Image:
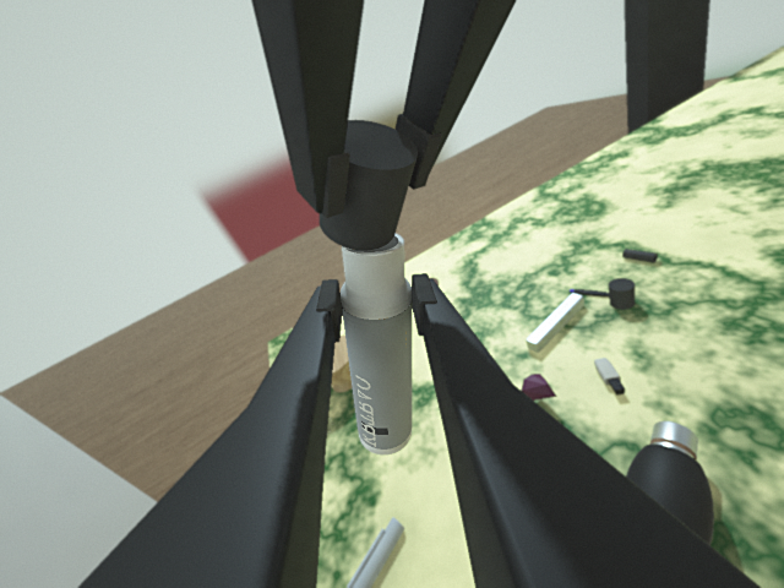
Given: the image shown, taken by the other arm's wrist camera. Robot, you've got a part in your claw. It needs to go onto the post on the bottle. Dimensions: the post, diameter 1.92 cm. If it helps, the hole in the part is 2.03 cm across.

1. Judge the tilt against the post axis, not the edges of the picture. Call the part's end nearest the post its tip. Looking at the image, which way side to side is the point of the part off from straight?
Left

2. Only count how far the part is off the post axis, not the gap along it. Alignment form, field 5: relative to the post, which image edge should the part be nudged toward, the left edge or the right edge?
Right edge

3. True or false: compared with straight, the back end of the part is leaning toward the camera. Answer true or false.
true

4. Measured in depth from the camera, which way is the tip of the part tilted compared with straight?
Away from the camera

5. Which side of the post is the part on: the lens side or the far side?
the far side
